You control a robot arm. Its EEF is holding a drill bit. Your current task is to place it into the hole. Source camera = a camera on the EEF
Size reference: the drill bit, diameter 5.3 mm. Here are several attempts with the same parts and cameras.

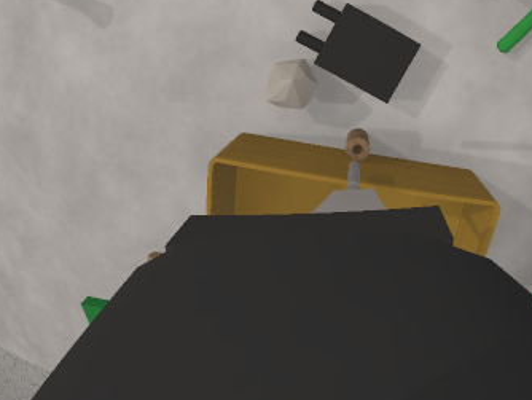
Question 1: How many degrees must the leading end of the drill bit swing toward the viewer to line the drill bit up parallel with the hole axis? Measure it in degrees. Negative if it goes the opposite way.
0

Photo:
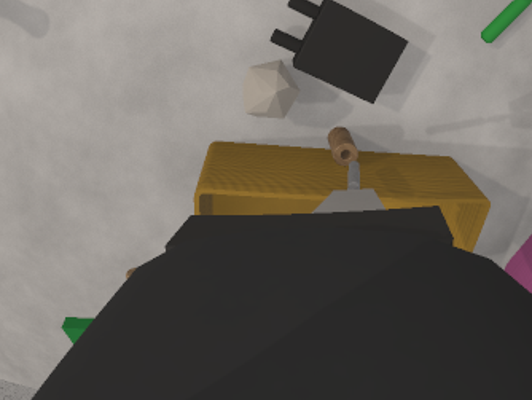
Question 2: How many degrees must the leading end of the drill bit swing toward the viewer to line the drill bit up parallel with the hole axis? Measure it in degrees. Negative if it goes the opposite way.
13

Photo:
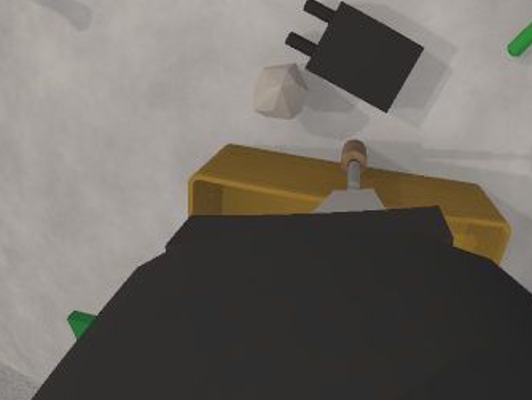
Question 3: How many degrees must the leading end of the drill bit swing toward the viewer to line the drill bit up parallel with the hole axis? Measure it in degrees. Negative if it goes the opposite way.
0
